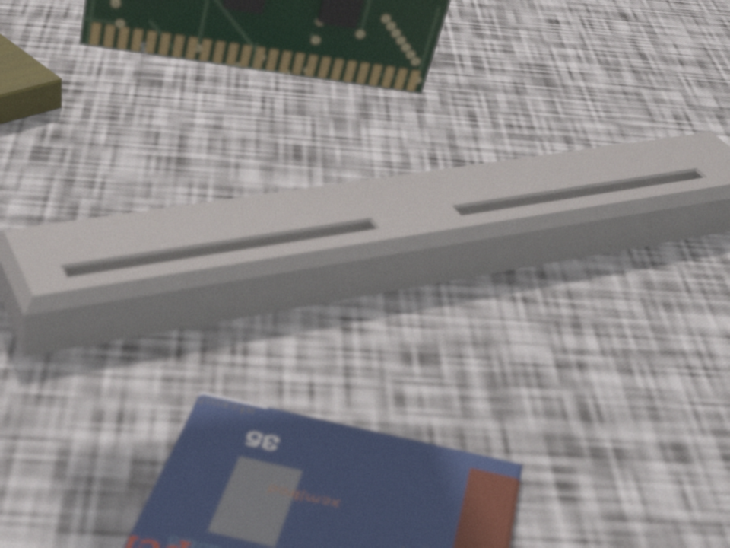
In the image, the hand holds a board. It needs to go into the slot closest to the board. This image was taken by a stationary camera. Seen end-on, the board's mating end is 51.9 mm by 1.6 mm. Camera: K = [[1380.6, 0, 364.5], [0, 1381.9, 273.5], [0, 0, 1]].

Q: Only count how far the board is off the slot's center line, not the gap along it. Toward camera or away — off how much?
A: 0.7 mm away from the camera.
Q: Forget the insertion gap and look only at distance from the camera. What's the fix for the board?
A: Move it toward the camera.
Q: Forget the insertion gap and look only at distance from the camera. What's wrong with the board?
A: Too far from the camera.
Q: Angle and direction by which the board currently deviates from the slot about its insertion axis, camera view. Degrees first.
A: 17° clockwise
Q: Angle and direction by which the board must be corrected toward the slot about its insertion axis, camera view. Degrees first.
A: 17° counterclockwise
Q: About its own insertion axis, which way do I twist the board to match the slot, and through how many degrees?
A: Counterclockwise, through 17 degrees.
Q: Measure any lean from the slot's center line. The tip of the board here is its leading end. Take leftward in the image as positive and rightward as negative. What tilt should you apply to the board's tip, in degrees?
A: -7°
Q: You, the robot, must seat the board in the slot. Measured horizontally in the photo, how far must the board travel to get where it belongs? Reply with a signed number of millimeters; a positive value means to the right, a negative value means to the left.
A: -2.3 mm
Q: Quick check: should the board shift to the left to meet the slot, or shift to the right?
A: It should shift to the left.
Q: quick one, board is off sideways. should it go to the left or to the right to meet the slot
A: to the left
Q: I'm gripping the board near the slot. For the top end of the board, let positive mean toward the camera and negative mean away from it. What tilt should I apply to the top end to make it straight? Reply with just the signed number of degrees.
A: -4
